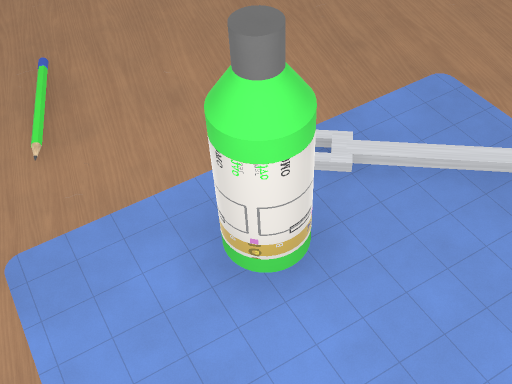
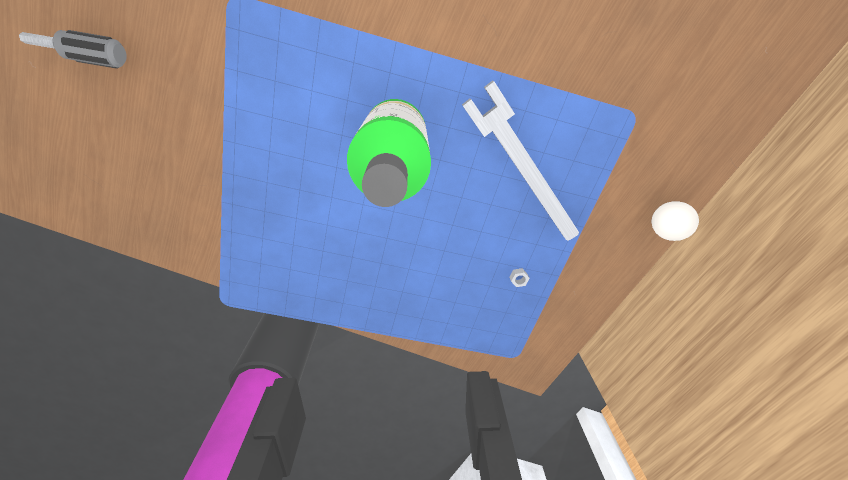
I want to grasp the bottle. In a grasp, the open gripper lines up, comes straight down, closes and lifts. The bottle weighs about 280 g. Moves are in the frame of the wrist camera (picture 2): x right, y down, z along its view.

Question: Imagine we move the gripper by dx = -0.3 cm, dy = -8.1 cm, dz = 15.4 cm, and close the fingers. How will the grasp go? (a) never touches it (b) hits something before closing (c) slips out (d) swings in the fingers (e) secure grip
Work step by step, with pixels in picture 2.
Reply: Open fingertips: [372, 178] and [436, 176]
Their height above the table: 14.7 cm
Way in: a finger hits the bottle at [370, 198].
Answer: b

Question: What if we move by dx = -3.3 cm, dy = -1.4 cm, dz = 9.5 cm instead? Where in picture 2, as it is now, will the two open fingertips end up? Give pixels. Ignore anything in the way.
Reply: [296, 293] and [379, 290]

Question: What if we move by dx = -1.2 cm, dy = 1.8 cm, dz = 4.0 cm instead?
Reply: [303, 401] and [419, 397]

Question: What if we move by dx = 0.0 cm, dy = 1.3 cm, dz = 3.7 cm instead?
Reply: [335, 390] and [454, 386]

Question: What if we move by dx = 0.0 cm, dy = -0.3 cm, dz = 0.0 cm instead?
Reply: [302, 385] and [465, 379]

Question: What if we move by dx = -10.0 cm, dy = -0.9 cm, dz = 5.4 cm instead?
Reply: [95, 318] and [201, 315]

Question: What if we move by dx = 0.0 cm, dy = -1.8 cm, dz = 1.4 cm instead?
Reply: [317, 316] and [460, 311]
